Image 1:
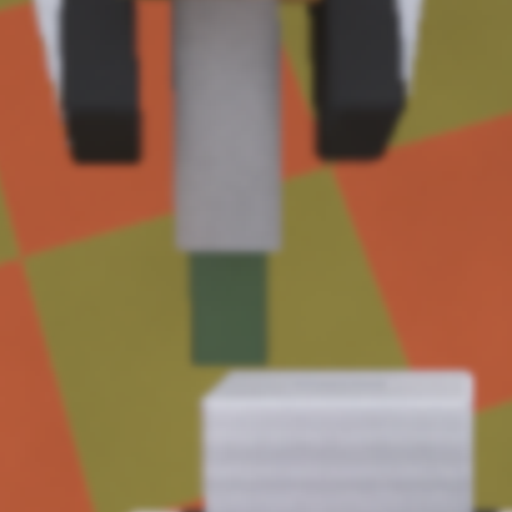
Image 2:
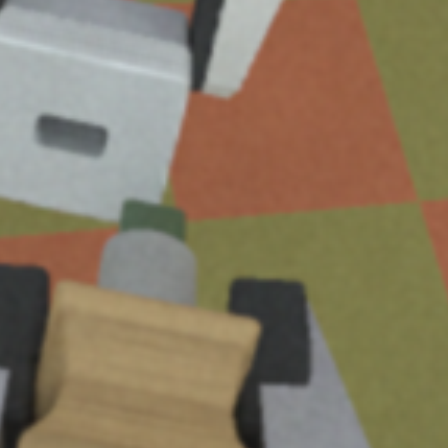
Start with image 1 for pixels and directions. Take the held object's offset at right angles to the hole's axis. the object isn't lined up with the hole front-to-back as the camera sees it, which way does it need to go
forward, toward the camera
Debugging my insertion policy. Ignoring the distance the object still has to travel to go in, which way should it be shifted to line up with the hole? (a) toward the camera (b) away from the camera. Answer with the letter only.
a
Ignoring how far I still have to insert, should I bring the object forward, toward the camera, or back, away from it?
I should bring it forward.
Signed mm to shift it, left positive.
-9.3 mm
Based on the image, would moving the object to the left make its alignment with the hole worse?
Yes
